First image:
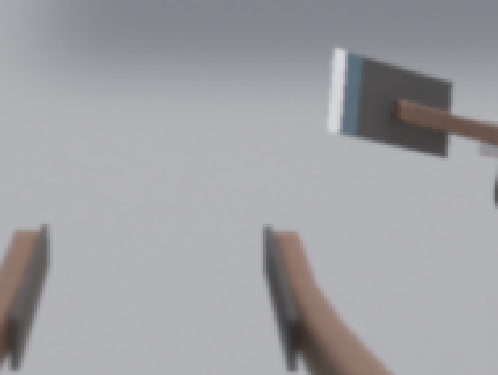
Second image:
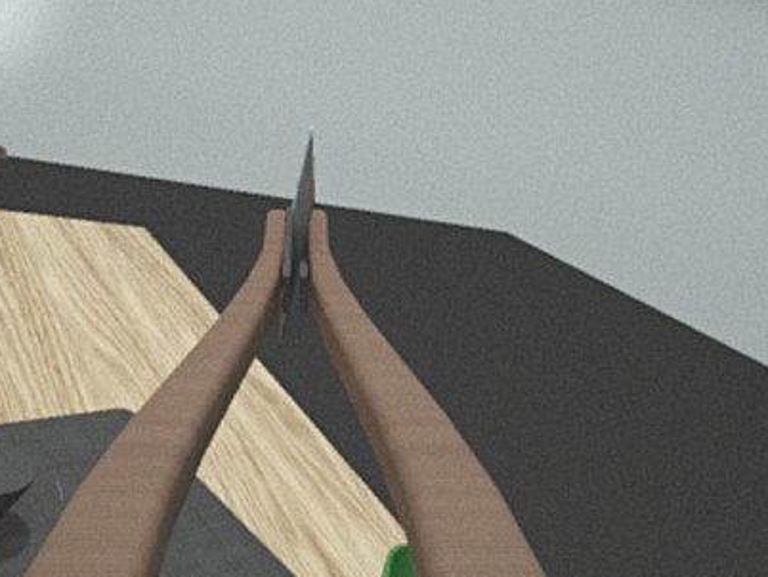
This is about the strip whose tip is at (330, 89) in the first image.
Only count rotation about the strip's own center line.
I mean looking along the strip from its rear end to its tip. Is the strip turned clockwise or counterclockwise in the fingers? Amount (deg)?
Clockwise, 12°
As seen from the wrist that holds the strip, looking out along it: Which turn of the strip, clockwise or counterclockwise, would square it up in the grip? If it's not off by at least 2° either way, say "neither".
Counterclockwise
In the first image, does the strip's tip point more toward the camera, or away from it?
Toward
